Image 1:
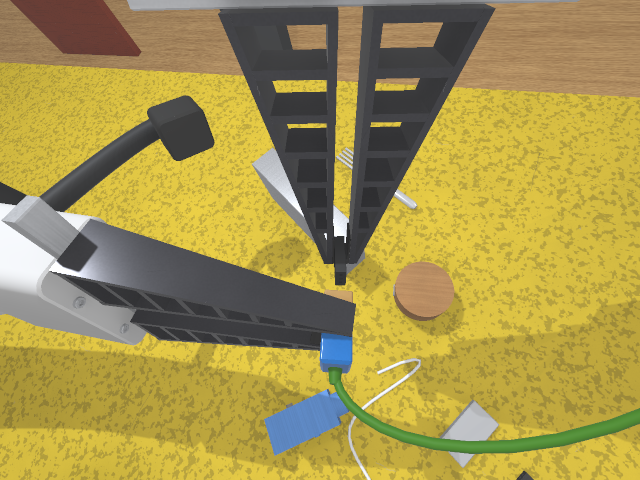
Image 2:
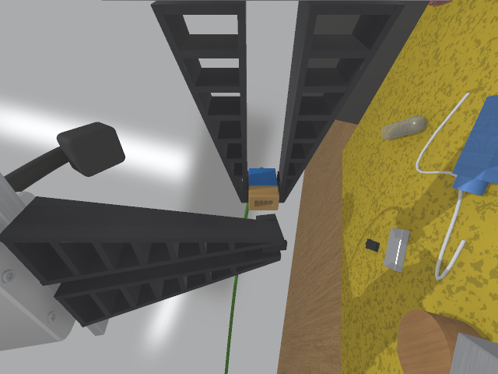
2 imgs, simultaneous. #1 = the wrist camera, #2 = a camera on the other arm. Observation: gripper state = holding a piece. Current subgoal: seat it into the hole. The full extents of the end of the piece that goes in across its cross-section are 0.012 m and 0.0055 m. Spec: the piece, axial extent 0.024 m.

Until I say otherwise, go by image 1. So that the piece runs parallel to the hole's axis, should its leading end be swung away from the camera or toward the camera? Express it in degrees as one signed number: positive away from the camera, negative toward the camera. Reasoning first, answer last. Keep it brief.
Leading end at (340, 278)
20 mm back along its center line: (338, 249)
If it were straight, that would be at (341, 246)
The difference has a component of 3.1 px away from the camera
At about 1.01 px/mm, that's 3.1 / 1.01 = 3.1 mm
Its tail end leans asin(3.1 / 20) = 9° that way, so its leading end points toward the camera
Answer: 9
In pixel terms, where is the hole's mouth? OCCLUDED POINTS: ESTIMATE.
(338, 298)
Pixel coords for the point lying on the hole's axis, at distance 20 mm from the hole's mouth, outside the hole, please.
(339, 263)
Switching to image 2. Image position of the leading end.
(265, 217)
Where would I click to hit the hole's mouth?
(263, 203)
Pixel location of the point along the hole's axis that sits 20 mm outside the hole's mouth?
(265, 227)
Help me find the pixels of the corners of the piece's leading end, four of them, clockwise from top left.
(255, 215), (275, 213), (274, 219), (255, 221)
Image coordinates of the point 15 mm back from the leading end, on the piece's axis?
(270, 235)
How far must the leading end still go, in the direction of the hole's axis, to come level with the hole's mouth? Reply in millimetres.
11.1 mm
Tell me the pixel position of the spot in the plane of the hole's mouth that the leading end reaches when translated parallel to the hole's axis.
(264, 204)
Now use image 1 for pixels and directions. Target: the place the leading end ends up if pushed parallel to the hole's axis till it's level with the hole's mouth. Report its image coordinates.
(340, 299)
